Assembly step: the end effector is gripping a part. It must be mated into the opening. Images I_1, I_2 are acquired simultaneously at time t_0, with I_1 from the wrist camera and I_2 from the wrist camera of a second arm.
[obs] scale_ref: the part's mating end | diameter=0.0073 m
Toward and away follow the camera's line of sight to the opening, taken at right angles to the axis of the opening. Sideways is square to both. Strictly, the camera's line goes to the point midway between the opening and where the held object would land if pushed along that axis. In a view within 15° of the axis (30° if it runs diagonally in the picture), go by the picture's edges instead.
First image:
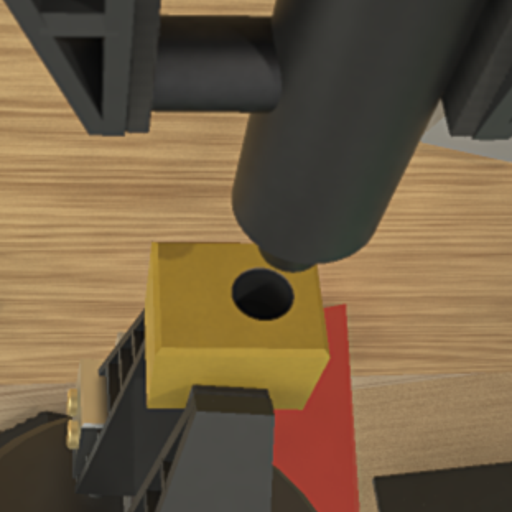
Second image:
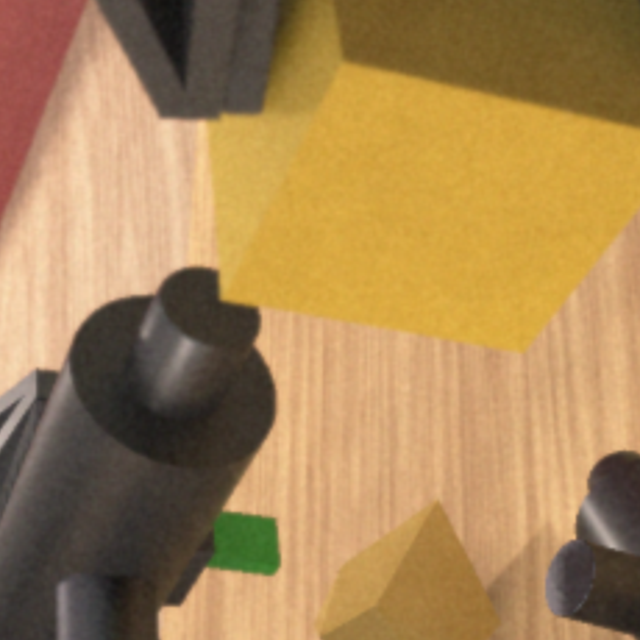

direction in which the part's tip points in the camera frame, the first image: [-0.01, 0.46, 0.89]
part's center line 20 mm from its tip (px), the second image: [125, 478]
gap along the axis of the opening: 14.4 mm
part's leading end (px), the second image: [211, 306]
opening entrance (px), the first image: [262, 293]
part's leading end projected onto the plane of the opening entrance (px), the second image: [294, 140]
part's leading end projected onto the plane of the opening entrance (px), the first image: [265, 314]

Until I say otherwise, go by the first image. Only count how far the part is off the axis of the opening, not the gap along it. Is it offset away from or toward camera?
Toward

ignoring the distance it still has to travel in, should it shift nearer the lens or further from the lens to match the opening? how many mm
further from the lens, 2.8 mm
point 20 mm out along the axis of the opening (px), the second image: [226, 368]
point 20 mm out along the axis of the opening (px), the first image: [296, 192]
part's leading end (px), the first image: [289, 246]
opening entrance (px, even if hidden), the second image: [343, 152]
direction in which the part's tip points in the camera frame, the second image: [0.28, -0.52, -0.81]
